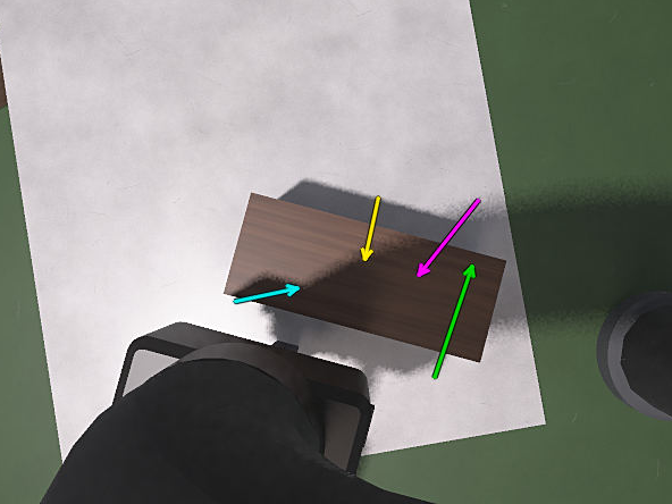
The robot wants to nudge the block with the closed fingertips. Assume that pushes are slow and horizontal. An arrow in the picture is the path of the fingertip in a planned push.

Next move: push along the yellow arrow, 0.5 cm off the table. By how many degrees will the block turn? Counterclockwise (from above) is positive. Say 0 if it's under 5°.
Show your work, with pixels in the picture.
The push goes from (378, 197) to (365, 259).
In the picture, it goes mostly down.
The center of mass is at (363, 274).
The push's line passes through the center of mass.
Pushing down, through the center of mass, slides it with almost no turn.
Answer: 0
